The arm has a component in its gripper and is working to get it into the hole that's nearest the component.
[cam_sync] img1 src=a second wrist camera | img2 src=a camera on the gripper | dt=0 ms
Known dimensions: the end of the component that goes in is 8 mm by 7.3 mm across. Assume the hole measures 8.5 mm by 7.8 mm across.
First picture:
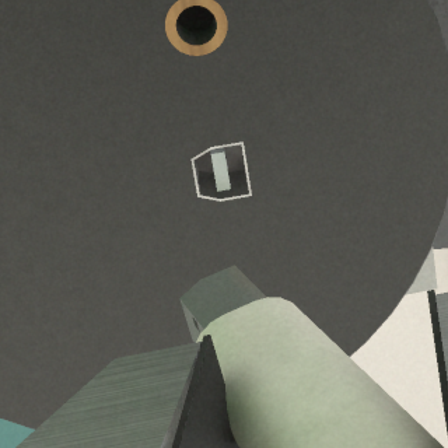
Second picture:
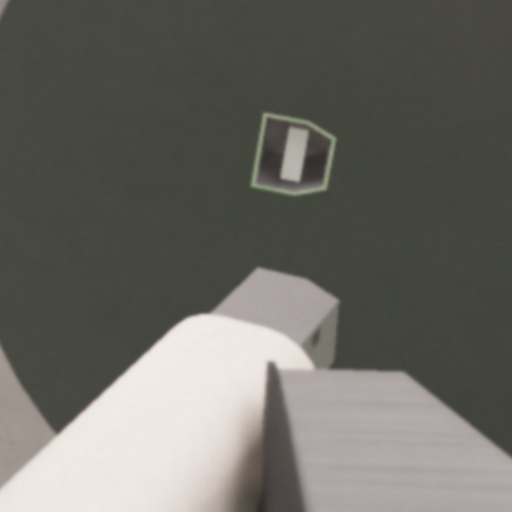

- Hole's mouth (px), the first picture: (221, 173)
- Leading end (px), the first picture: (214, 306)
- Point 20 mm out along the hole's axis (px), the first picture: (226, 220)
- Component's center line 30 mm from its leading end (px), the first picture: (317, 426)
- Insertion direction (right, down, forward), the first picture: [-0.15, -0.23, 0.96]
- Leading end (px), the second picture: (296, 319)
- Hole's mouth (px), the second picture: (294, 156)
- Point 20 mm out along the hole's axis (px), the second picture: (281, 223)
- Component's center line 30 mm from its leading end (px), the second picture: (139, 495)
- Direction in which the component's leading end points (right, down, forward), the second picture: [0.47, -0.21, 0.86]
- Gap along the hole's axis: 42.7 mm
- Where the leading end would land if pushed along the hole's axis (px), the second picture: (319, 151)
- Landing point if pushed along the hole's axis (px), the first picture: (205, 183)

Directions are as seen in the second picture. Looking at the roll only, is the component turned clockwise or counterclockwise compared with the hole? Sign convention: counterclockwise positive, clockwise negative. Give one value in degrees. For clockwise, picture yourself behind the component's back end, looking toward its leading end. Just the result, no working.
+5.9

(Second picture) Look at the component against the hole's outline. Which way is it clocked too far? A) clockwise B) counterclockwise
B

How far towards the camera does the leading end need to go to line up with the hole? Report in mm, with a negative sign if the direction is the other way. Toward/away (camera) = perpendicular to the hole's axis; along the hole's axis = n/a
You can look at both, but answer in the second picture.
-1.2

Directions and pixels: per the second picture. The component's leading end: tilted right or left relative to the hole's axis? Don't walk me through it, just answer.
Right

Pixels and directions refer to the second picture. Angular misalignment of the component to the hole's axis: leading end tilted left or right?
Right
